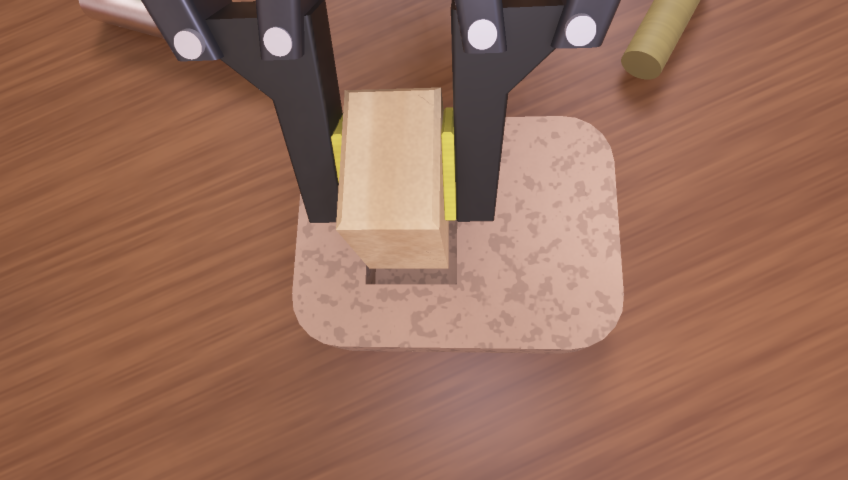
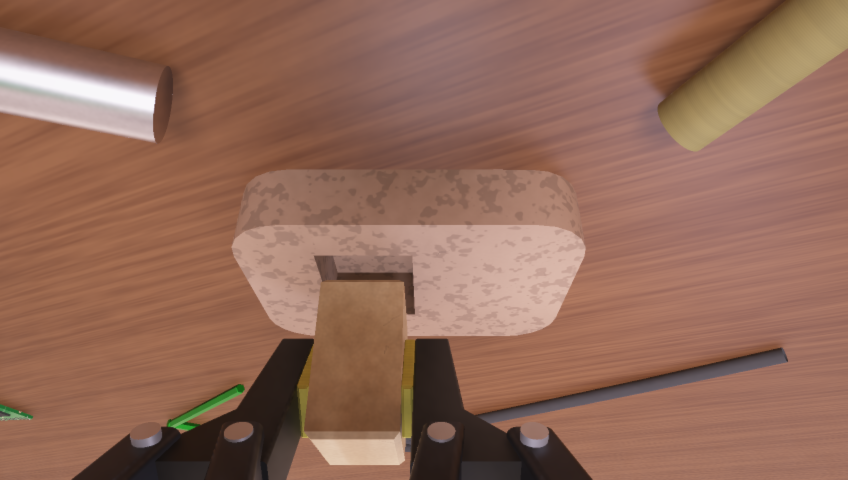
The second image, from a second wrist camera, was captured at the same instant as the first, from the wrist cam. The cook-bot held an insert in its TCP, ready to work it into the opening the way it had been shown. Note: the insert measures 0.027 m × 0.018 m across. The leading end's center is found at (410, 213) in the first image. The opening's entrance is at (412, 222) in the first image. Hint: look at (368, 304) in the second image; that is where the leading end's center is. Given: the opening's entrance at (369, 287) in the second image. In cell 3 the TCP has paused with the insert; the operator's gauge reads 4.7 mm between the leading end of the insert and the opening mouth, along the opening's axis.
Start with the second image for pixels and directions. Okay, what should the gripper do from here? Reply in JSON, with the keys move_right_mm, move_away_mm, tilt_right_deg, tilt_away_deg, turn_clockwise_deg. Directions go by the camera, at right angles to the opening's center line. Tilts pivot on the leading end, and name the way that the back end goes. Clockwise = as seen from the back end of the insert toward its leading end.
{"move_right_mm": 0.0, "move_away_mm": 0.7, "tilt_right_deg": 0, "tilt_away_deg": 0, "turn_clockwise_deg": 0}
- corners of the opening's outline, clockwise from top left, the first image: (371, 163), (457, 162), (456, 284), (365, 284)
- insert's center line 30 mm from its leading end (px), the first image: (392, 162)
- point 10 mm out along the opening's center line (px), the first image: (407, 208)
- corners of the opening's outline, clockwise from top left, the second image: (313, 255), (412, 255), (415, 314), (333, 314)
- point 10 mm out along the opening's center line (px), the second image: (366, 326)
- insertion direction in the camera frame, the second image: [0.00, -0.85, 0.53]
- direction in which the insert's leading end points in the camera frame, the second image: [0.00, -0.85, 0.53]
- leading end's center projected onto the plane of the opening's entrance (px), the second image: (369, 286)
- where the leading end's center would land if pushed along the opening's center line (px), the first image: (413, 219)
